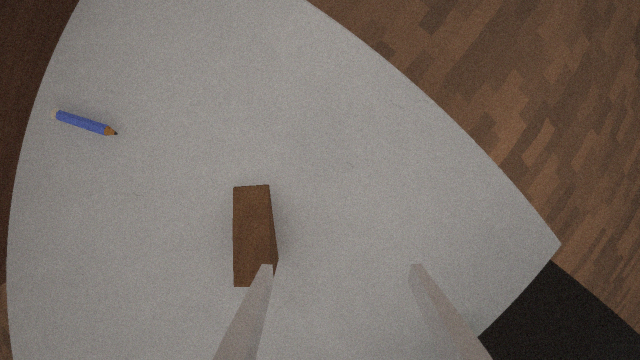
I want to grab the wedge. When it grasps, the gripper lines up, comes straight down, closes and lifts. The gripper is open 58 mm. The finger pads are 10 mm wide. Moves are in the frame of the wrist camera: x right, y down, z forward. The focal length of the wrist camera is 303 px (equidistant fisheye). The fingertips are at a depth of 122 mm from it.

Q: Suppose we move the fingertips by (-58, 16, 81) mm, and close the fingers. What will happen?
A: The fingers miss it, and close on air.
